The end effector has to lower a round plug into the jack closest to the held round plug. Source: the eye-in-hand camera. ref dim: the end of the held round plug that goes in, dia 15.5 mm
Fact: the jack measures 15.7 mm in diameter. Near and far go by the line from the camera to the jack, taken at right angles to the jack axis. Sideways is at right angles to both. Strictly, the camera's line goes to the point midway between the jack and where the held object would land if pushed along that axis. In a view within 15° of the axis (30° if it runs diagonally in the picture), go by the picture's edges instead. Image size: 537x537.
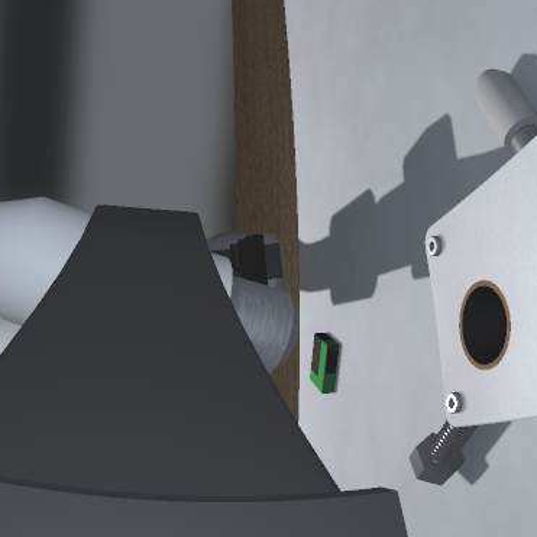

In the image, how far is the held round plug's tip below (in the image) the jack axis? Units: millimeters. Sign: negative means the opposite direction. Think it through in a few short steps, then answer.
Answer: Tip at (283, 336), jack at (483, 325)
Gap along the axis ≈ 41.5 mm
Pushed straight in, it lands at (486, 319)
Its miss has a component of 5.0 px toward the top of the picture
Scale that way ≈ 5.05 px/mm
Offset = 5.0 / 5.05 = 1.0 mm
Answer: -1.0
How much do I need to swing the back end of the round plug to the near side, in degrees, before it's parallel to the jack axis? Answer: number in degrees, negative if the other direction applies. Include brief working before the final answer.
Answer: If it were straight, the round plug would be seen about 75° from end-on
It's seen about 67° from end-on
Its back end leans 75 - 67 = 8° to the near side, so its tip points to the far side
Answer: -8
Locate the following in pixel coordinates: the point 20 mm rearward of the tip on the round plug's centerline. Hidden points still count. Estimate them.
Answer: (172, 307)
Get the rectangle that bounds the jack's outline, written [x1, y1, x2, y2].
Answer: [462, 285, 507, 364]
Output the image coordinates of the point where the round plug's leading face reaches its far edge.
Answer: (271, 336)
